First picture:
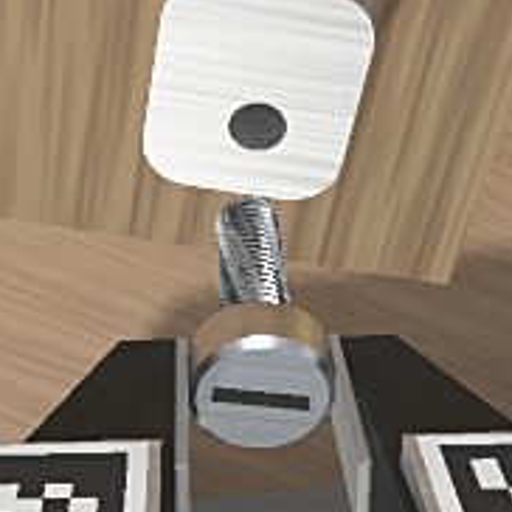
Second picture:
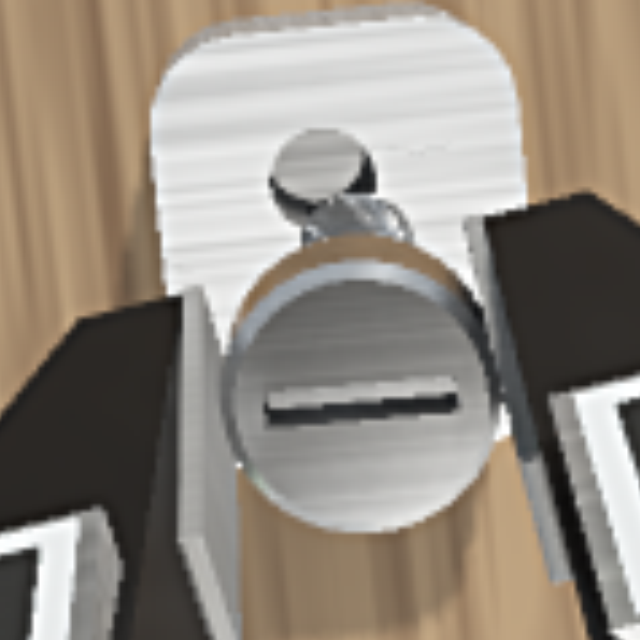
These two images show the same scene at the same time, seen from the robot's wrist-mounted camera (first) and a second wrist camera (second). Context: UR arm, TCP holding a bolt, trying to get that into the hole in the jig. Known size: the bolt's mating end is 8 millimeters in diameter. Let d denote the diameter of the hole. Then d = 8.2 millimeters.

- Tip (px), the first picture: (247, 221)
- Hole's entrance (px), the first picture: (257, 126)
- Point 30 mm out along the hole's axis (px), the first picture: (253, 266)
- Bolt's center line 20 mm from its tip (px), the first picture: (255, 323)
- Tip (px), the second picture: (357, 247)
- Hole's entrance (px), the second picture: (323, 181)
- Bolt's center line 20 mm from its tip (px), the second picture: (359, 335)
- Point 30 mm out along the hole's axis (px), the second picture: (342, 243)
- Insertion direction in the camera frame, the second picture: [-0.02, -0.05, 1.00]
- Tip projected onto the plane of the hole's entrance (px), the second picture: (340, 198)
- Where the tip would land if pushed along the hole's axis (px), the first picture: (251, 116)
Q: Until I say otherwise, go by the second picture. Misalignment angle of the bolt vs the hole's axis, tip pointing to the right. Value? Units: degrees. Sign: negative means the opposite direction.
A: 3
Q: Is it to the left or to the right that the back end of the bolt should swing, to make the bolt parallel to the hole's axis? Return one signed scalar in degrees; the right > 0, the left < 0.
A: 3
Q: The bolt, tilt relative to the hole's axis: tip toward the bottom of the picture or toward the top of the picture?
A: Up
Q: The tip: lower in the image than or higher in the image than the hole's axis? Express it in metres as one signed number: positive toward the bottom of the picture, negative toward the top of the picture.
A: 0.0014
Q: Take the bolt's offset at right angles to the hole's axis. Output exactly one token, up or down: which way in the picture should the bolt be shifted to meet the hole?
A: up
